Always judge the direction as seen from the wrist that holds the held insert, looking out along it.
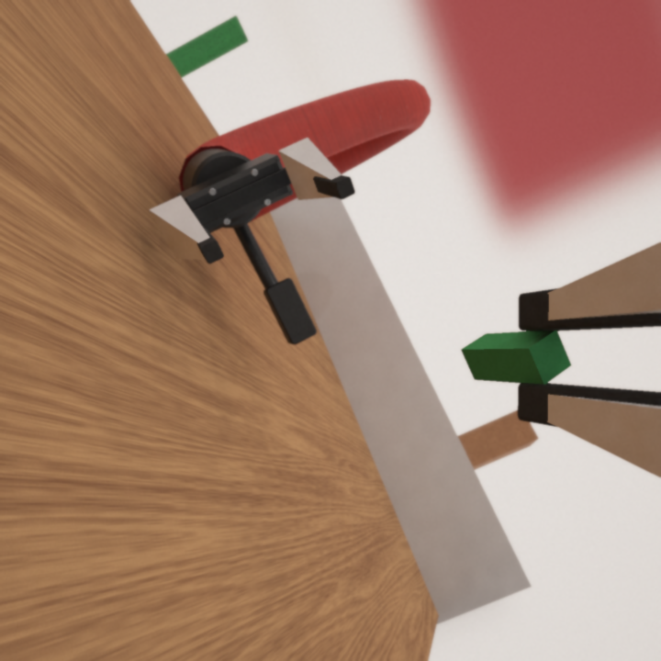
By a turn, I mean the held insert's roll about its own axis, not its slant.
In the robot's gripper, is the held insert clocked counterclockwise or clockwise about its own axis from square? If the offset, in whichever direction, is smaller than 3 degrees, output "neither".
Counterclockwise
